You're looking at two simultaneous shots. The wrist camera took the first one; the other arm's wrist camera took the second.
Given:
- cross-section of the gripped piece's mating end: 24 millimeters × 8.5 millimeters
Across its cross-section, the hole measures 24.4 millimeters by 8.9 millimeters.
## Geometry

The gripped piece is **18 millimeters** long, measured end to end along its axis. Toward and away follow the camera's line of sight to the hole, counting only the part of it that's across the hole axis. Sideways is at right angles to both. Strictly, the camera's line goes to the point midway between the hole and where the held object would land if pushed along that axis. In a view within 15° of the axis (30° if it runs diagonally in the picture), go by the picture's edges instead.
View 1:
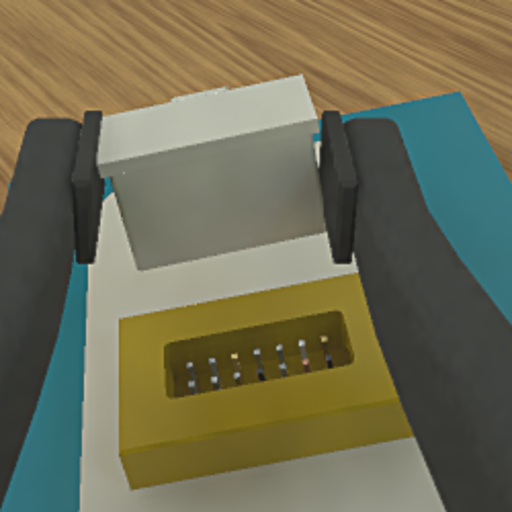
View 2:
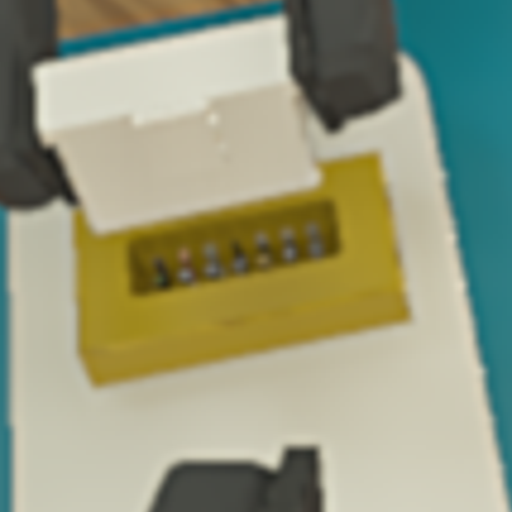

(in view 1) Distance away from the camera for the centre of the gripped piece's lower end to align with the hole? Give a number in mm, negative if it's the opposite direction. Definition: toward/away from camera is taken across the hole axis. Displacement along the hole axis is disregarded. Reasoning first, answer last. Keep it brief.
View 1: bottom at [229, 229], hole at [256, 353]
View 2: bottom at [204, 181], hole at [233, 246]
Let g be the gap along the axis, d the offset away from view 1's camera, and s the offset to the right in view 1
s ≈ 0.2 mm
In view 1 it looks 14.7 mm out along the axis: 0.65 g + 0.76 d = 14.7
In view 2 it looks 7.7 mm out along the axis: 0.63 g - 0.77 d + 0.09 s = 7.7
Solving: g = 17.5 mm, d = 4.4 mm
=> -4.4
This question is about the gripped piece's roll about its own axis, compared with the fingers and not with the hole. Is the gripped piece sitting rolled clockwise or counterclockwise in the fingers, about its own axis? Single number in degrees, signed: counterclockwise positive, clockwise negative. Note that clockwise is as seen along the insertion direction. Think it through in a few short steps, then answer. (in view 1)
Across its bottom, its midline runs from [135, 249] to [322, 209]
Square in the fingers, that would run from [135, 243] to [324, 215]
So it's rolled about 5° counterclockwise
=> +5
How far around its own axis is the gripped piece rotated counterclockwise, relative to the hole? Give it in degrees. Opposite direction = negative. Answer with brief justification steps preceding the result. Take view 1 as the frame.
Across its bottom, its midline runs from [135, 249] to [322, 209]
Matched to the hole, that would run from [135, 247] to [323, 211]
So it's rolled about 1° counterclockwise
=> +1
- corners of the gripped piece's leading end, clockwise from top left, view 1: [134, 225], [315, 187], [330, 233], [136, 274]
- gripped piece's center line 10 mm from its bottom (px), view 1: [214, 167]
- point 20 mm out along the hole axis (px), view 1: [229, 238]
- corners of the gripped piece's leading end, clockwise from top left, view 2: [89, 175], [309, 128], [320, 186], [93, 235]
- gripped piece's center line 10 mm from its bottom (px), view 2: [182, 121]
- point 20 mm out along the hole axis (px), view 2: [195, 136]
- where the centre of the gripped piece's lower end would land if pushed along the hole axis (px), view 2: [237, 276]
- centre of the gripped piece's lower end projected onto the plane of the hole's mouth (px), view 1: [251, 327]
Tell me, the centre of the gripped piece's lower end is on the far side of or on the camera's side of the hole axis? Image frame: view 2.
camera's side
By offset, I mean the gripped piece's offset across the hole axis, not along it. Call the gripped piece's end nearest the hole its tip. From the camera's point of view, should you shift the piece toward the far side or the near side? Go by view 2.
The far side
